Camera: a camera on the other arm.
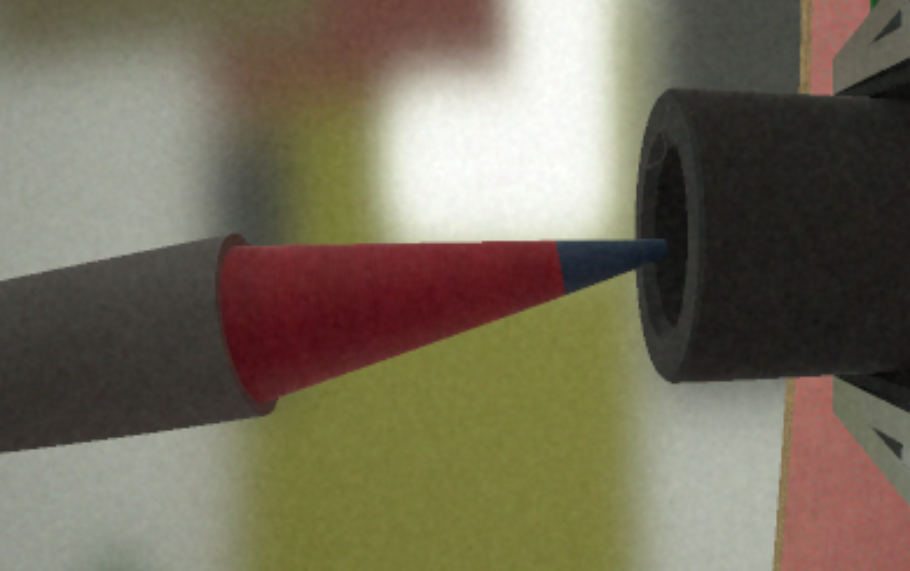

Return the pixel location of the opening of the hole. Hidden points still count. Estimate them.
(661, 235)

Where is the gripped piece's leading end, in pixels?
(665, 248)

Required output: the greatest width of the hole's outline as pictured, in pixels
186

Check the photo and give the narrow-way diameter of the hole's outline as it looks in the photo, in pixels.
41

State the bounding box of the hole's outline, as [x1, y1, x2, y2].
[643, 142, 684, 328]

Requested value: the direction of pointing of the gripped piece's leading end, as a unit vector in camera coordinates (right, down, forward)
[0.97, -0.18, 0.16]

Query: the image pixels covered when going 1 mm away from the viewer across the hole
2.5

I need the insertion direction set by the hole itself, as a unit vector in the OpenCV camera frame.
[0.97, 0.01, 0.23]

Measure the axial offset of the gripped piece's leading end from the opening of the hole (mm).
0.3

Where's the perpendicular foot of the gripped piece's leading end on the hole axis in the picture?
(658, 235)

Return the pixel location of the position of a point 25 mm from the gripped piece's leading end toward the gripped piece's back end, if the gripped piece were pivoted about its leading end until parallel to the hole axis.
(366, 247)

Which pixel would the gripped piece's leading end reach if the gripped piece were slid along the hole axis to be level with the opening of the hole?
(669, 248)

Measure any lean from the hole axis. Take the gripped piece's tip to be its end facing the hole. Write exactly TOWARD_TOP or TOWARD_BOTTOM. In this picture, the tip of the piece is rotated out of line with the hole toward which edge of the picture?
TOWARD_TOP

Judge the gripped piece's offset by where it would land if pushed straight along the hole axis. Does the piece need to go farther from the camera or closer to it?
Farther from the camera, by 3.0 mm.

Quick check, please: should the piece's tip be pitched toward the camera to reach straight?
No

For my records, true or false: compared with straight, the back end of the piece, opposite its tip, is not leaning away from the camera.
False

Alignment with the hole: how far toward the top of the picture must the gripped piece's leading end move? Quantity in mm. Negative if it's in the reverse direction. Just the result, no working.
1.1

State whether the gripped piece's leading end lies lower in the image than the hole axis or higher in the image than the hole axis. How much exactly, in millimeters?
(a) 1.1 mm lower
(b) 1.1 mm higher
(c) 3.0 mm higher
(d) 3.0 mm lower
a
